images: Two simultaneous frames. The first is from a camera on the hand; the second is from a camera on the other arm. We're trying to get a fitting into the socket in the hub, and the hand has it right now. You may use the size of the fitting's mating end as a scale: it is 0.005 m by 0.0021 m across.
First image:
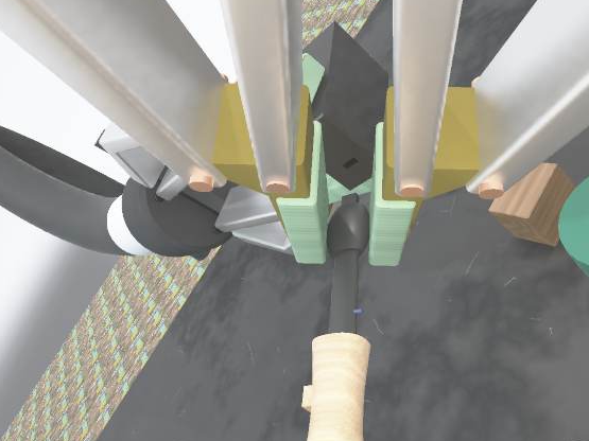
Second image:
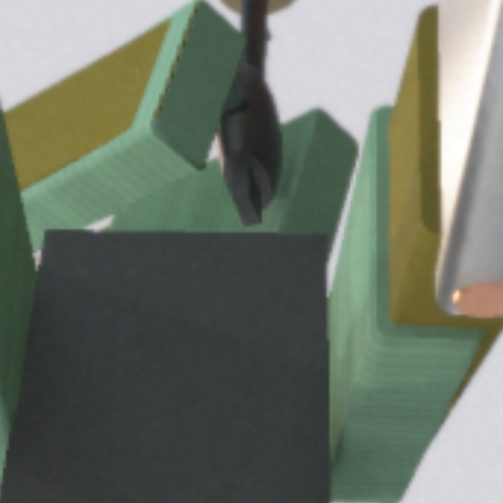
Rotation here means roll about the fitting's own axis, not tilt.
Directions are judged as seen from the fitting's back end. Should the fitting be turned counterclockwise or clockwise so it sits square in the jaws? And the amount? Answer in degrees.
25° clockwise

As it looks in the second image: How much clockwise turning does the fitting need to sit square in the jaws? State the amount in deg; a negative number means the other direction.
-25

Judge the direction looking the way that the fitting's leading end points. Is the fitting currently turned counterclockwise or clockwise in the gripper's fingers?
Counterclockwise

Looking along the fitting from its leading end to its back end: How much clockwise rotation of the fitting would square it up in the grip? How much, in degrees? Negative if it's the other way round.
-25
